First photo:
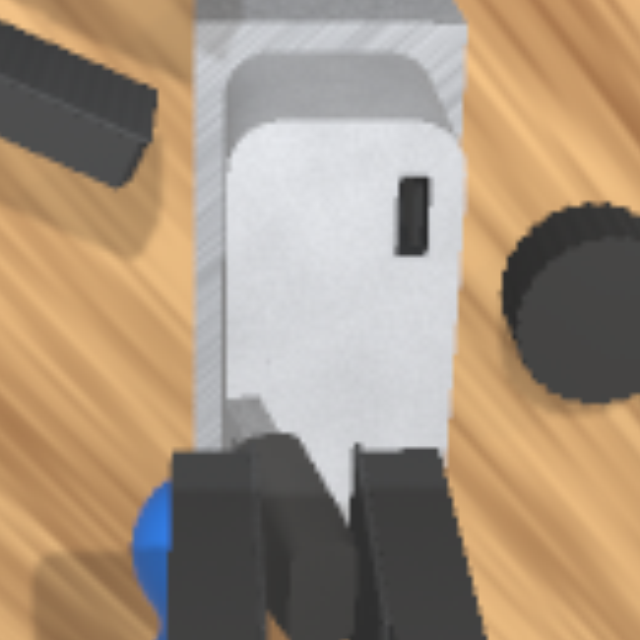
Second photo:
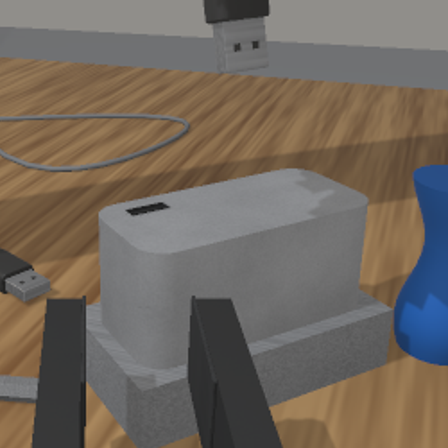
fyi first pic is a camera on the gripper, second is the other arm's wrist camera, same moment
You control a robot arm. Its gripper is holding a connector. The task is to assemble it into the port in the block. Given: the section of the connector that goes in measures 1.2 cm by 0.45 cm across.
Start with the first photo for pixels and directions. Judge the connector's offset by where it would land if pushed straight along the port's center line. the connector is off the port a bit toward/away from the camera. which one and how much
away, 7 mm

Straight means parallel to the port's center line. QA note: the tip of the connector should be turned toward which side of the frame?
Right

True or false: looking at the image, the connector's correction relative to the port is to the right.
True

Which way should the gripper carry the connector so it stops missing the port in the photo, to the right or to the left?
It should carry it to the right.
